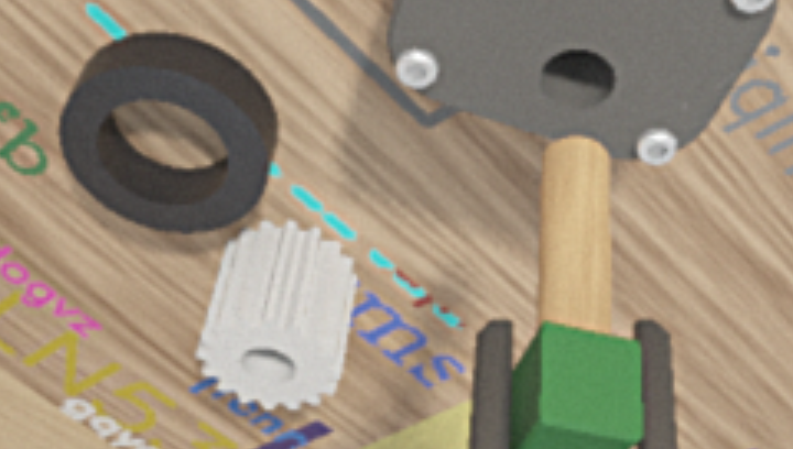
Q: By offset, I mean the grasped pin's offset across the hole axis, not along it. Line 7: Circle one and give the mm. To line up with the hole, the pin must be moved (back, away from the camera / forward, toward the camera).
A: Forward, toward the camera, 3.0 mm
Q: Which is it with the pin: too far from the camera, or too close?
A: Too far from the camera, 3.0 mm.
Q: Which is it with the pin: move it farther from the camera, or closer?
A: Move it closer to the camera, 3.0 mm.
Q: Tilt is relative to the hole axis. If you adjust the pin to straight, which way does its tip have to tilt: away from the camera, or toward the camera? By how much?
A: Away from the camera, 6 degrees
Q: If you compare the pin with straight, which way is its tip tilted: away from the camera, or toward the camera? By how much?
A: Toward the camera, 6 degrees
